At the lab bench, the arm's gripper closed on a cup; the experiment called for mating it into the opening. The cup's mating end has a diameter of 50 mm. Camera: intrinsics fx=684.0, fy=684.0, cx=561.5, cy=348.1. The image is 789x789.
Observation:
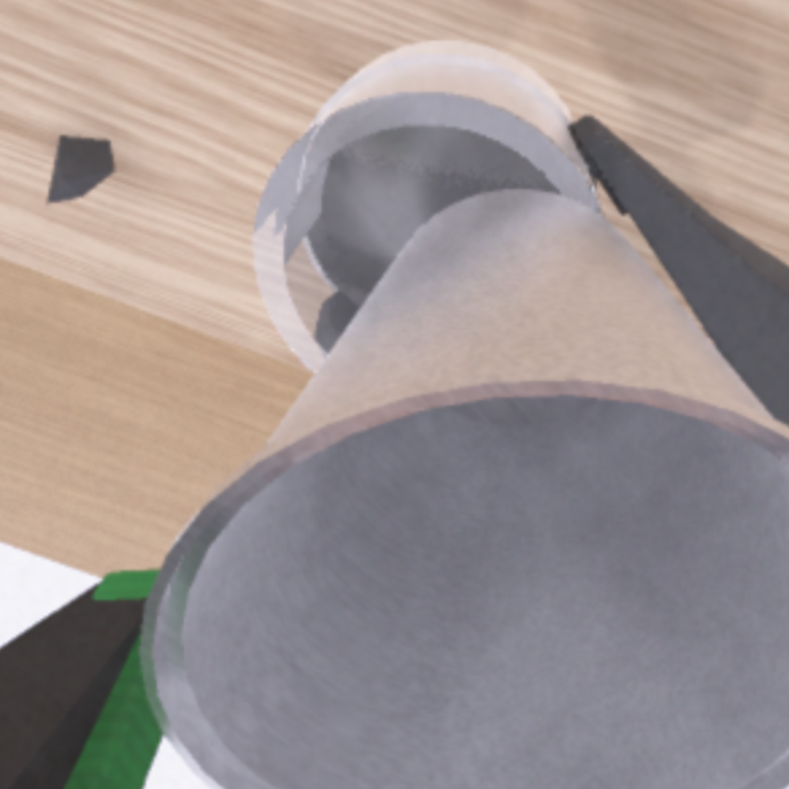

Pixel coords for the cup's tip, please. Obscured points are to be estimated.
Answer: (519, 319)

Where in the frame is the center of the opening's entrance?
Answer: (437, 277)

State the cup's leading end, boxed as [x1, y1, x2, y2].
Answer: [385, 189, 649, 427]

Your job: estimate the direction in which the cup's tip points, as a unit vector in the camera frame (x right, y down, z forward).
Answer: [-0.07, -0.49, 0.87]

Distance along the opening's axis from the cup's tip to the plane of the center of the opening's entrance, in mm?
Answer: 1.9 mm

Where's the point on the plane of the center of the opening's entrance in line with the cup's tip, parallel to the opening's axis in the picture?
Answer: (519, 314)

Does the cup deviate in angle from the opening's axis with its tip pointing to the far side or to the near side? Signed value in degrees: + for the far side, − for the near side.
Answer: 1

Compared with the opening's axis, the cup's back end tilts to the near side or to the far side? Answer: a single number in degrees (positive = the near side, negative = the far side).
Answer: 1

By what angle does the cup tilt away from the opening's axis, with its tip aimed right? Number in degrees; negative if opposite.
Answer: 0

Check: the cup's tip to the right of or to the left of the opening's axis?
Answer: right

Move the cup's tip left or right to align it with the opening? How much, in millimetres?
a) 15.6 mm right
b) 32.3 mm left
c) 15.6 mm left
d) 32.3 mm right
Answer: c

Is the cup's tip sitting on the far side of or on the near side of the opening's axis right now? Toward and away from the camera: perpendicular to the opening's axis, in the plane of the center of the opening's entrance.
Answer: far side

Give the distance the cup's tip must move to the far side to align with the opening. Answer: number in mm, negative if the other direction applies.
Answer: -6.6
